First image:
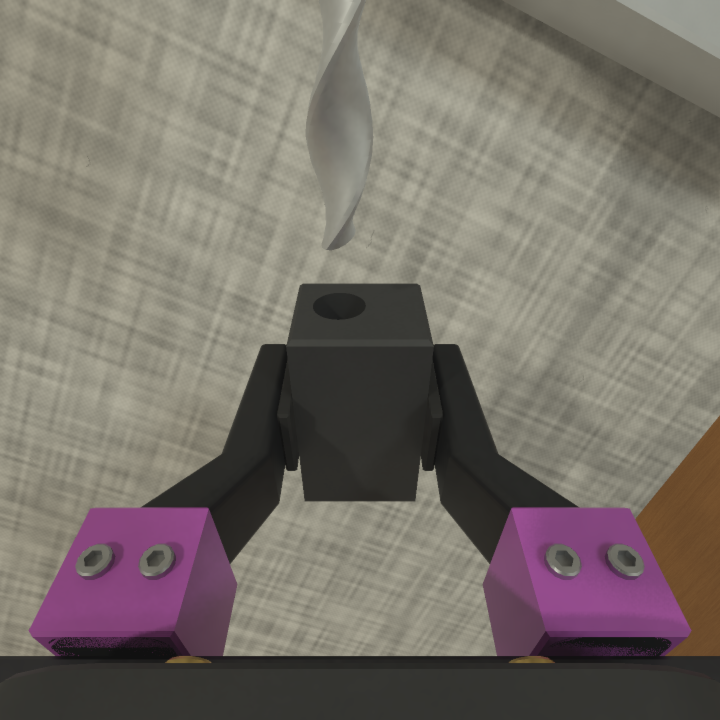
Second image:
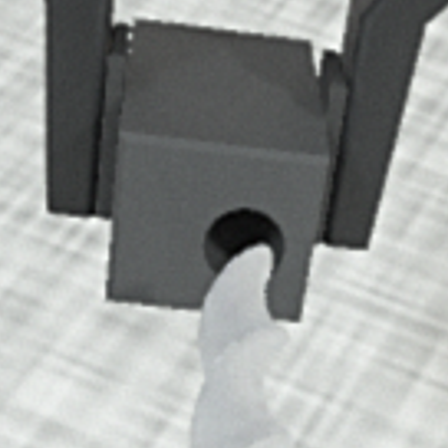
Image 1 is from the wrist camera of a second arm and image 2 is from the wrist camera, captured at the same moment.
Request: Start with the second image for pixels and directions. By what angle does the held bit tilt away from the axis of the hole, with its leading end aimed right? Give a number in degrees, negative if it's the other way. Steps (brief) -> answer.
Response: Leading end at (245, 282)
30 mm back along its center line: (242, 387)
If it were straight, that would be at (250, 412)
The difference has a component of 6.1 px left
At about 9.75 px/mm, that's 6.1 / 9.75 = 0.6 mm
Its tail end leans asin(0.6 / 30) = 1° that way, so its leading end points right
Final answer: +1
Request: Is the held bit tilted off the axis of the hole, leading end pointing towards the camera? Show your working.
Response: If it were straight, the held bit would be seen about 26° from end-on
It's seen about 20° from end-on
Its tail end leans 26 - 20 = 6° towards the camera, so its leading end points away from the camera
Final answer: no
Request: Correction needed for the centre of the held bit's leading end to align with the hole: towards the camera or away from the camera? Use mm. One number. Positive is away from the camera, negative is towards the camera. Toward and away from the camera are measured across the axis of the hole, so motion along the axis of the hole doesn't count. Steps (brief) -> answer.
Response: The second image: leading end at (245, 282), hole at (244, 246)
The first image: leading end at (338, 237), hole at (339, 305)
Let g be the gap along the axis, d the offset away from the second image's camera, and s the offset to the right in the second image
s ≈ 0.0 mm
In the second image it looks 4.0 mm out along the axis: 0.42 g + 0.91 d = 4.0
In the first image it looks 11.7 mm out along the axis: 0.86 g + 0.5 d - 0.06 s = 11.7
Solving: g = 15.1 mm, d = -2.6 mm
Final answer: +2.6
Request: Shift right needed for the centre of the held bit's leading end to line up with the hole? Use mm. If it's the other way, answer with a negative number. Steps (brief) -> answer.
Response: Leading end at (245, 282), hole at (244, 246)
Gap along the axis ≈ 15.0 mm
Pushed straight in, it lands at (243, 229)
Its miss has a component of 0.1 px left
Scale that way ≈ 7.89 px/mm
Offset = 0.1 / 7.89 = 0.0 mm
Final answer: 0.0
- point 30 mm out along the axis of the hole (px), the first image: (334, 139)
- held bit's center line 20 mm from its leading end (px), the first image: (339, 109)
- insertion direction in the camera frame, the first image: [0.00, 0.80, 0.60]
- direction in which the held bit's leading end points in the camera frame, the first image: [-0.04, 0.74, 0.67]
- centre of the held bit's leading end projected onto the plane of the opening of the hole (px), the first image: (341, 311)
